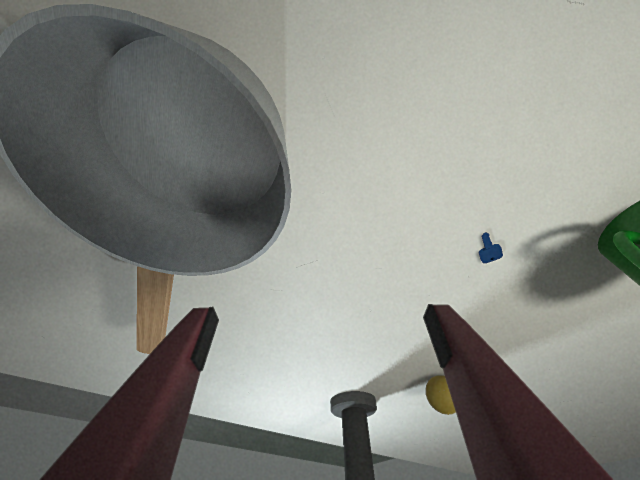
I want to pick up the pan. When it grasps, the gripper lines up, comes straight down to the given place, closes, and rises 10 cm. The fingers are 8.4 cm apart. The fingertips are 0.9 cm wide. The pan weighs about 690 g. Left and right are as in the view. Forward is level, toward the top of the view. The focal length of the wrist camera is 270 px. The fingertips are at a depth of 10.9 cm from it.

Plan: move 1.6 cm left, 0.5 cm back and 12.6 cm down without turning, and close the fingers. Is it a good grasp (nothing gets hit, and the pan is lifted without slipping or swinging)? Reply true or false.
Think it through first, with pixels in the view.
Open fingertips: (243, 179) and (352, 177)
Their height above the table: 1.6 cm
Way in: clear.
The fingers overlap it by 5.1 cm from their tips.
Width at the pads: 1.3 cm
Once gripped, the pads press on it about 15° from head-on.
Weight: about 690 g
Center of mass: (182, 165), 7.3 cm horizontally from the middle of where it's gripped
That's more twist than the pads can resist.
Answer: false

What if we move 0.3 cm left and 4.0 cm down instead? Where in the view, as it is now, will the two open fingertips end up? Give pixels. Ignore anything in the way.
(233, 247) and (395, 245)
